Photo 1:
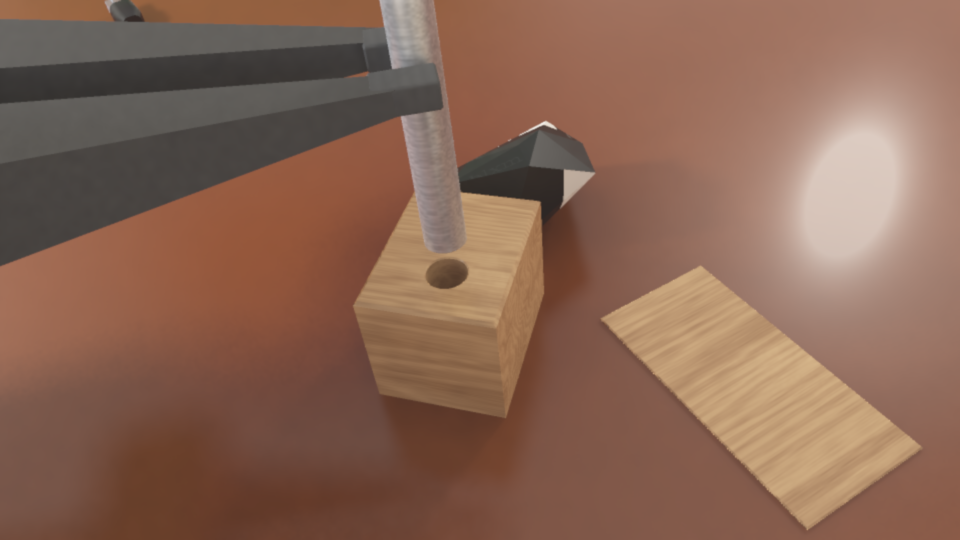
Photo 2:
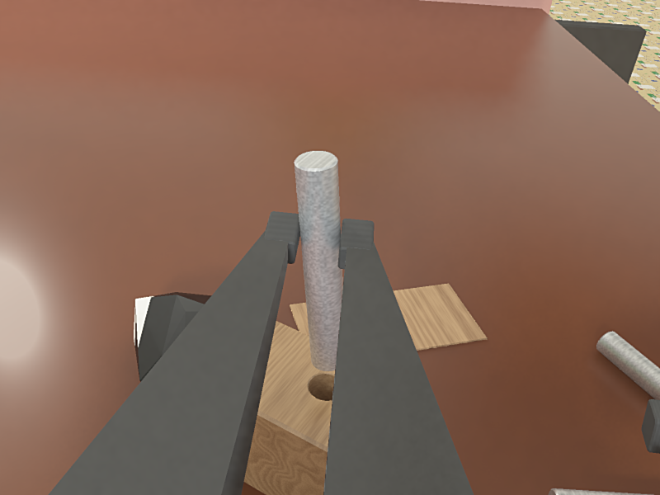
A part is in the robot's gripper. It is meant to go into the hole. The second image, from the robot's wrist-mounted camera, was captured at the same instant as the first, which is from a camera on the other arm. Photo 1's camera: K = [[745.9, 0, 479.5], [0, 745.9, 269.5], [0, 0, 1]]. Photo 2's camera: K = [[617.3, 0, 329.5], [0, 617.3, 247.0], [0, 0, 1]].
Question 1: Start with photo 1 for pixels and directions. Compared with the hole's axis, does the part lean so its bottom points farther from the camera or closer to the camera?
closer
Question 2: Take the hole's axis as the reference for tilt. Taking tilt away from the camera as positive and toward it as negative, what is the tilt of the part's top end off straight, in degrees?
+6°
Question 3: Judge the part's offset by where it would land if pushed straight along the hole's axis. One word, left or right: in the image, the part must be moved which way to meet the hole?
left
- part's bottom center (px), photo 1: (445, 241)
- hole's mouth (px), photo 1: (446, 272)
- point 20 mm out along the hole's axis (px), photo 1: (437, 217)
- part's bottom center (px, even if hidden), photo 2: (328, 359)
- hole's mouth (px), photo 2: (326, 386)
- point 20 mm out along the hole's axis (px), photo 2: (330, 342)
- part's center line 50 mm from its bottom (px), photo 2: (320, 231)
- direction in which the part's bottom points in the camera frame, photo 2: [0.04, 0.82, 0.56]
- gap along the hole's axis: 11.2 mm
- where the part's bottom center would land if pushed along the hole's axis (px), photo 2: (326, 383)
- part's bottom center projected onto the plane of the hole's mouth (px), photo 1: (450, 271)
